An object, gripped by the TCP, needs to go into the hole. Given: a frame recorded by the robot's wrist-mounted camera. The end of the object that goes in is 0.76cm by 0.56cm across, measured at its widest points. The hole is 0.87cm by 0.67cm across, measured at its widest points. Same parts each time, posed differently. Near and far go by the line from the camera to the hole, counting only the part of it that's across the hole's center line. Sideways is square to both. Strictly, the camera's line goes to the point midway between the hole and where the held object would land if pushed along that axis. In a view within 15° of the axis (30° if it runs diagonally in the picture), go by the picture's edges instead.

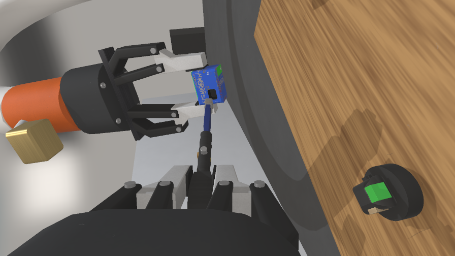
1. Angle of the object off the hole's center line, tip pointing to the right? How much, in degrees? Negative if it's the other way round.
-11

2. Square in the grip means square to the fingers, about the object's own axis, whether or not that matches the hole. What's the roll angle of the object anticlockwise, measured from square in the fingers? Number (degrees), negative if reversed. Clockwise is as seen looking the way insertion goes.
0

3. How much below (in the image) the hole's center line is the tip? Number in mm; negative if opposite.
1.7

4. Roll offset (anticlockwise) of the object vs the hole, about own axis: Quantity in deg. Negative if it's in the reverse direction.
-13
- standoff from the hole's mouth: 11.9 mm

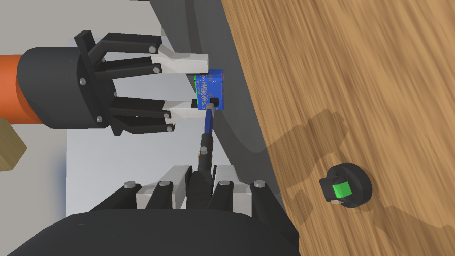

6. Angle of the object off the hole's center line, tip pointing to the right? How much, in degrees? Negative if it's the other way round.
0

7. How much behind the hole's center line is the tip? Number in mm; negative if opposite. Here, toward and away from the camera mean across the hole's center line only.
3.9
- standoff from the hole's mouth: 1.3 mm

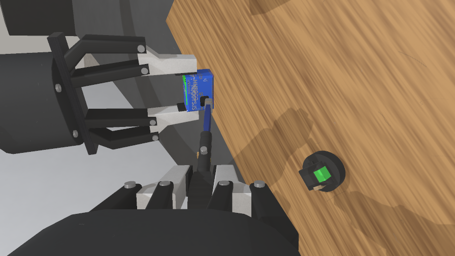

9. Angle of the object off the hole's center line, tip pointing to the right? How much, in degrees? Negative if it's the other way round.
19

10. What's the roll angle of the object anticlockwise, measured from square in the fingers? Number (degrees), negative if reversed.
0

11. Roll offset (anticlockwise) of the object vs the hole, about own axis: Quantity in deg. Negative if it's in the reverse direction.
4
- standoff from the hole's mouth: 2.3 mm

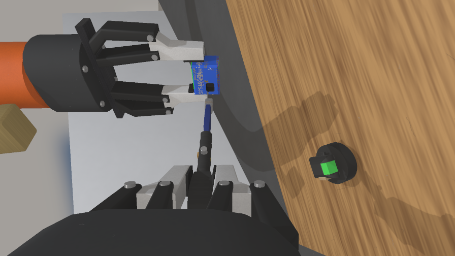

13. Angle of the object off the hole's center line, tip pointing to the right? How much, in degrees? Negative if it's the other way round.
0

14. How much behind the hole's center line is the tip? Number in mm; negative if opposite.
-0.1
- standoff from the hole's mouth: 18.8 mm

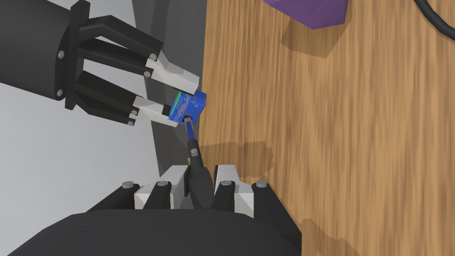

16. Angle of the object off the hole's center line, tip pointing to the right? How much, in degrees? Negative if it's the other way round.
-10

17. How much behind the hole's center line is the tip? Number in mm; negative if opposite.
-1.5
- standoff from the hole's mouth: 3.4 mm
